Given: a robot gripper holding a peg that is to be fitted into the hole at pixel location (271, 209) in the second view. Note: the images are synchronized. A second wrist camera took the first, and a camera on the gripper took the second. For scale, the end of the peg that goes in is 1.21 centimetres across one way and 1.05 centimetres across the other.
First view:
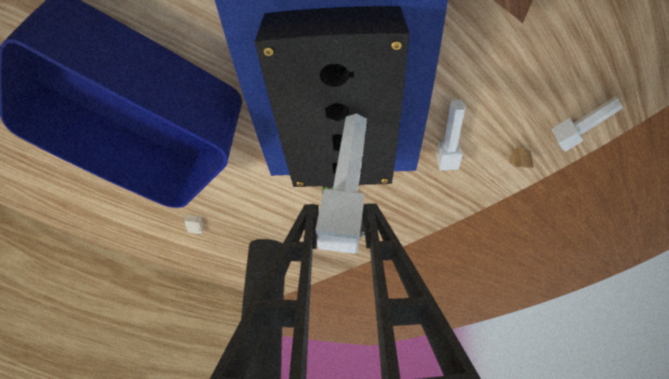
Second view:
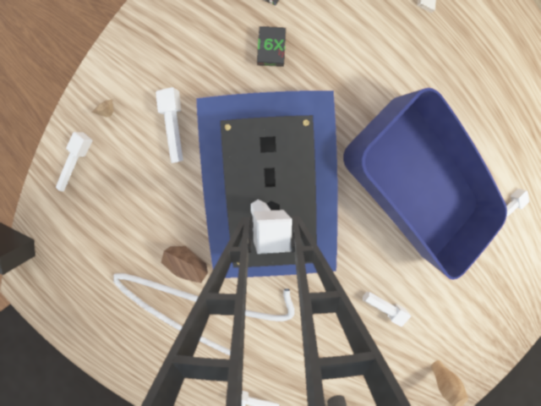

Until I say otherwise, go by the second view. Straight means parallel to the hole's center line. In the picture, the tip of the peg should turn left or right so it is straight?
right

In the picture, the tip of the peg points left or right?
left

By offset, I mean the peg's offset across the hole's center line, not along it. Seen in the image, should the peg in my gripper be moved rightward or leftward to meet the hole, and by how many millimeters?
Rightward, 10 mm

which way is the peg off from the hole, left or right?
left

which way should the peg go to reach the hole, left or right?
right

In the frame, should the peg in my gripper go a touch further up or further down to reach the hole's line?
down

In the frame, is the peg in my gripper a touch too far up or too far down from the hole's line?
up

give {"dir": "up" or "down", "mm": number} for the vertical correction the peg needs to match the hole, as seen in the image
{"dir": "down", "mm": 3}
